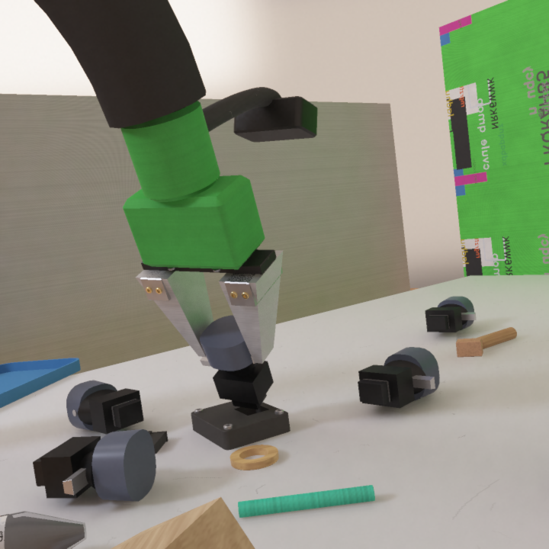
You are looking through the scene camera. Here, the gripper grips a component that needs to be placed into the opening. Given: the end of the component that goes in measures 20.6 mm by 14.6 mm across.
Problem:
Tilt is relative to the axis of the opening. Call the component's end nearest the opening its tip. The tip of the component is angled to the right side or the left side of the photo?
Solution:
It is angled to the right side.
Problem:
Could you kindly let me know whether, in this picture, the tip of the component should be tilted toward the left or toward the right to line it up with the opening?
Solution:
The tip should be tilted toward the left.
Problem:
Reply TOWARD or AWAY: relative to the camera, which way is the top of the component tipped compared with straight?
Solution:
TOWARD
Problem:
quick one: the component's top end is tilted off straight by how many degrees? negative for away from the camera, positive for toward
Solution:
+23°
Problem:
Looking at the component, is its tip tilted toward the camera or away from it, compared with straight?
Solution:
away
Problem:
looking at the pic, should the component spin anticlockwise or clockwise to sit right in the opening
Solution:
clockwise
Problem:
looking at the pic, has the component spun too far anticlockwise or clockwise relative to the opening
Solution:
anticlockwise
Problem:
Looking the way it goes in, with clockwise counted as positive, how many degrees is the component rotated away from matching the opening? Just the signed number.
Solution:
-31
